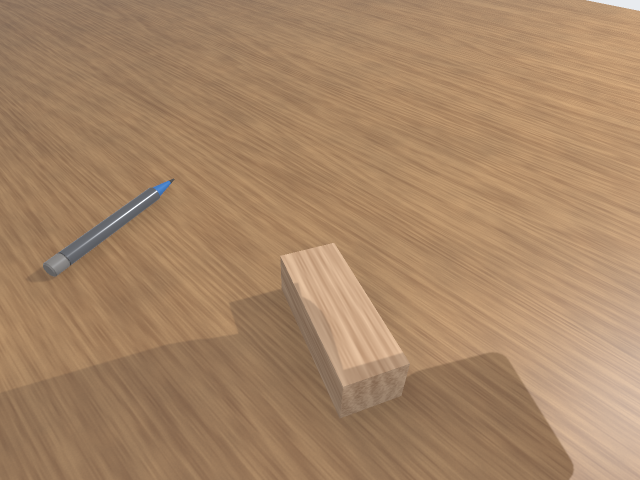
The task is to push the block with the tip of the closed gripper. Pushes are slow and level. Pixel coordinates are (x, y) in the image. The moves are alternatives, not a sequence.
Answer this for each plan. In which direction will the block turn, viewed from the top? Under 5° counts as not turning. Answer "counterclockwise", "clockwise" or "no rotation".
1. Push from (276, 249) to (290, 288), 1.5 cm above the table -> counterclockwise
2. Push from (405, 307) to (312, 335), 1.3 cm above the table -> clockwise
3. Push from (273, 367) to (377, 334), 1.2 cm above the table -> counterclockwise
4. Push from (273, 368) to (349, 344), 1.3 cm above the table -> counterclockwise
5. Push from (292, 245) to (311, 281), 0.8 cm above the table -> no rotation
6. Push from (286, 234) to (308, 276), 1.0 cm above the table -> no rotation
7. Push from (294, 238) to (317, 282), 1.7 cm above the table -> no rotation
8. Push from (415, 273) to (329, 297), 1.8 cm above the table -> counterclockwise
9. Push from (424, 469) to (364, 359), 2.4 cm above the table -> no rotation
